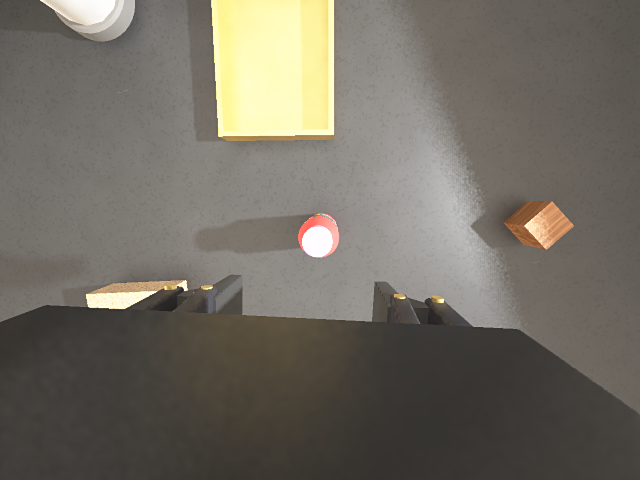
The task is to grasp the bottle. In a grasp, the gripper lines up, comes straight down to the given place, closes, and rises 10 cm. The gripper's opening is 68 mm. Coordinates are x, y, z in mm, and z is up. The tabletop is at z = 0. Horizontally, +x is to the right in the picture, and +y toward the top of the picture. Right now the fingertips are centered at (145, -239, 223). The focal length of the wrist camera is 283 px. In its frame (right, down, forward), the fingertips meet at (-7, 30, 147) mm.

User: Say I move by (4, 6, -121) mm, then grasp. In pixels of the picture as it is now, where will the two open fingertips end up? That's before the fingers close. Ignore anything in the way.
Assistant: (285, 245) and (358, 249)

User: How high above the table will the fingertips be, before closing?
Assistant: 103 mm

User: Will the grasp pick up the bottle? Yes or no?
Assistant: Yes
